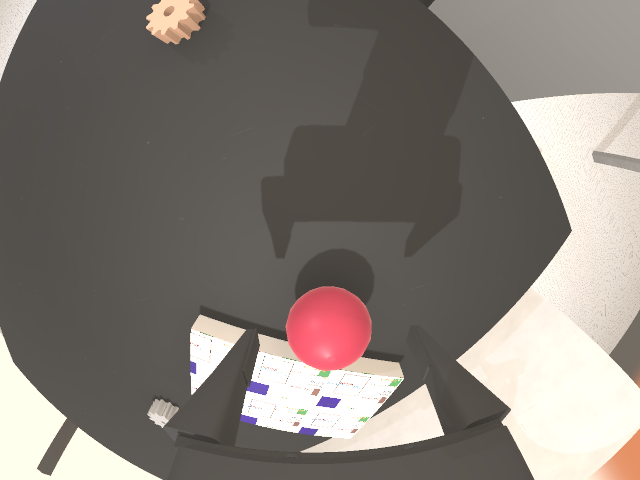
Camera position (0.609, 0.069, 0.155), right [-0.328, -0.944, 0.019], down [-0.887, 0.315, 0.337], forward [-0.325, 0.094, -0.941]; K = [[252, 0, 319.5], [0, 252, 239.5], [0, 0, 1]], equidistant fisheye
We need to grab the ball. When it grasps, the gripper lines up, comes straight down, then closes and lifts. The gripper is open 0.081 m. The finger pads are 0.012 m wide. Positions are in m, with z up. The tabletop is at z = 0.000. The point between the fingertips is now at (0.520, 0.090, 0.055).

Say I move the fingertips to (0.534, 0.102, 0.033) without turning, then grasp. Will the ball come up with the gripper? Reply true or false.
false
